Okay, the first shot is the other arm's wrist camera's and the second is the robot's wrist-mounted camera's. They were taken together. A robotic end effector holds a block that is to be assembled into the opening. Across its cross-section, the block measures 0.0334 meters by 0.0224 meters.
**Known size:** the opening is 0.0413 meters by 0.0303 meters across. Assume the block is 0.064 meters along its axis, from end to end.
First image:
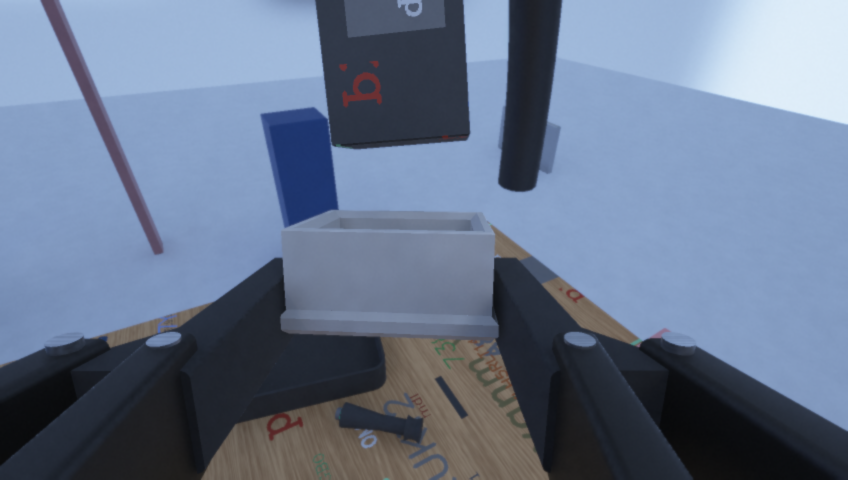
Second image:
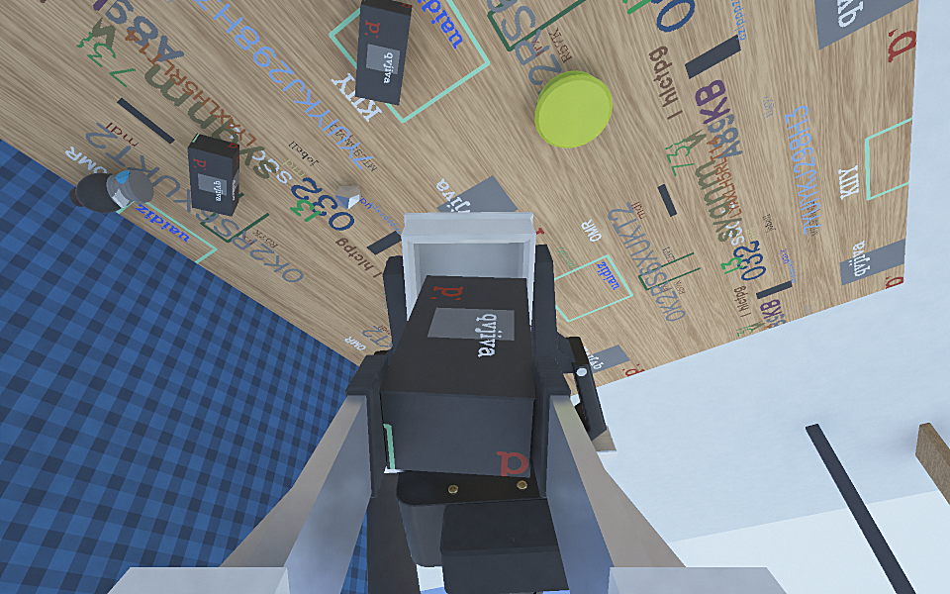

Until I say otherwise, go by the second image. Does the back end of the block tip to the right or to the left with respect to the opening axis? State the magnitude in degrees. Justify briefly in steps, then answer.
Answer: Tip at (476, 306)
50 mm back along its center line: (462, 396)
If it were straight, that would be at (478, 397)
The difference has a component of 16.1 px to the left
At about 4.02 px/mm, that's 16.1 / 4.02 = 4.0 mm
Its back end leans asin(4.0 / 50) = 5° that way, so its tip points to the right
So: left, 5°
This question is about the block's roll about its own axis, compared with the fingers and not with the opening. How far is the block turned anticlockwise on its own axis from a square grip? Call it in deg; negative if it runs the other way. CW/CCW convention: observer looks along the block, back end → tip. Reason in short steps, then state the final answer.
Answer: Across its tip, its midline runs from (429, 304) to (523, 308)
Square in the fingers, that would run from (429, 304) to (523, 308)
So it's rolled about 0°
So: 0
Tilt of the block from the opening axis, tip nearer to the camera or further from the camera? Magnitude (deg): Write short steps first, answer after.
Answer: If it were straight, the block would be seen about 27° from end-on
It's seen about 27° from end-on
Its back end leans 27 - 27 = 0°
So: 0°
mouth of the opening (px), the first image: (397, 219)
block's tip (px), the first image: (406, 143)
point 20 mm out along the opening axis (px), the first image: (397, 144)
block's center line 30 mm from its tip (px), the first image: (396, 21)
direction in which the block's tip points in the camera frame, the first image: [0.07, 0.98, 0.18]
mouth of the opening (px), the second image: (469, 282)
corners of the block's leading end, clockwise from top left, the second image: (428, 276), (525, 279), (522, 335), (430, 331)
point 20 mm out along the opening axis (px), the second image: (469, 305)
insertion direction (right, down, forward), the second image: [0.00, -0.42, 0.91]
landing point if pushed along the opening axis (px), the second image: (475, 282)
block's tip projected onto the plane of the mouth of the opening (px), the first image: (406, 219)
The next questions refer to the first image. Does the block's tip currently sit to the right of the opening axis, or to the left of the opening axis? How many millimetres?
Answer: right, 2.4 mm
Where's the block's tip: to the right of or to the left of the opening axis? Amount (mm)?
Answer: right, 2.4 mm
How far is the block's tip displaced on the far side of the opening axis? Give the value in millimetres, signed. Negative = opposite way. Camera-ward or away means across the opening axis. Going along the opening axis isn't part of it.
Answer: -0.3
